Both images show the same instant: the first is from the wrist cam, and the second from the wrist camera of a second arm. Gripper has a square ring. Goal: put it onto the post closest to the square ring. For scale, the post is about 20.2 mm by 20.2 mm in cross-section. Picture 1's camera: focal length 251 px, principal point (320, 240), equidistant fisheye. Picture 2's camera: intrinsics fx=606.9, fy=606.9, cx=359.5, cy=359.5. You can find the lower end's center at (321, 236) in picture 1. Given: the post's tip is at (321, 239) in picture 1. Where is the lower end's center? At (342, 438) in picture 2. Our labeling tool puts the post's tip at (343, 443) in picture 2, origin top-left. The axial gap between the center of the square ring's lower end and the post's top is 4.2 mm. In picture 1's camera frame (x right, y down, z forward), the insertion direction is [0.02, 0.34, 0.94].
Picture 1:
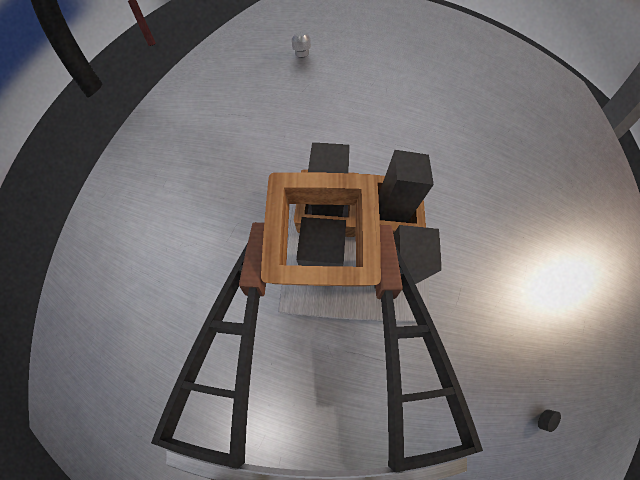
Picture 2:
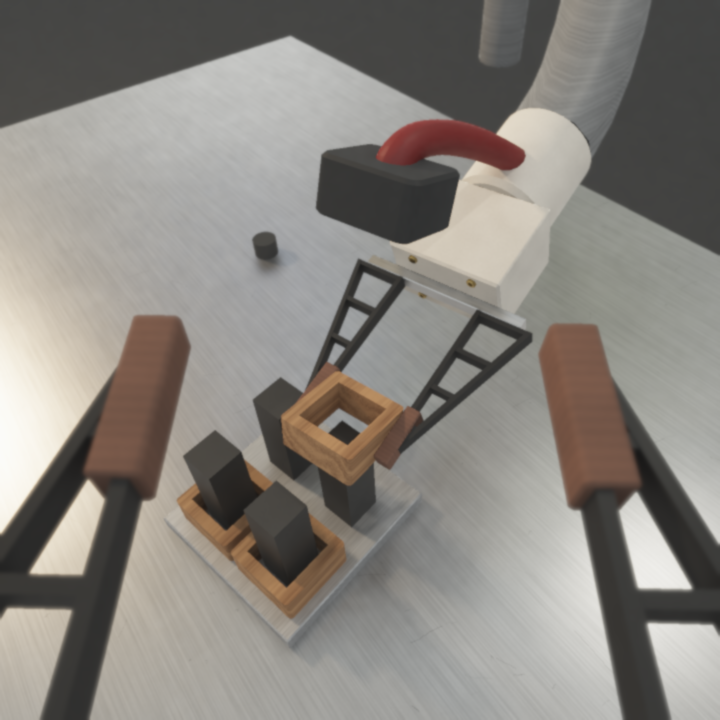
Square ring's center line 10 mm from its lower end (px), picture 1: (321, 230)
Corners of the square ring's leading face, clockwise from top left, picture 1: (276, 190), (368, 192), (370, 286), (270, 284)
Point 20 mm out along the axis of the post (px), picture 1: (321, 220)
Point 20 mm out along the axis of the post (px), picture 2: (340, 419)
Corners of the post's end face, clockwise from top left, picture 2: (313, 446), (342, 420), (372, 441), (344, 469)
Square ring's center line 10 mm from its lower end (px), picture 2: (342, 424)
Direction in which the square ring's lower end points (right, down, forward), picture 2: [-0.02, 0.76, 0.65]
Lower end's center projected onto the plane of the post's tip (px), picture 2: (343, 443)
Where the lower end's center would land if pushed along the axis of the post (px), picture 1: (321, 240)

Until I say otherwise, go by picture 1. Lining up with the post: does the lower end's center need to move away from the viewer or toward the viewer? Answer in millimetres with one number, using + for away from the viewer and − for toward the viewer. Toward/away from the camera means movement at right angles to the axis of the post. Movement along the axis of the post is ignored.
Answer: 0

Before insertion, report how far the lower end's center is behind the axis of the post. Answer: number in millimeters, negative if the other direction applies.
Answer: 0

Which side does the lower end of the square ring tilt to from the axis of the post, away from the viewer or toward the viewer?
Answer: Away

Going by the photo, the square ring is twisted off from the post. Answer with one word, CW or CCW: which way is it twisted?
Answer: CCW
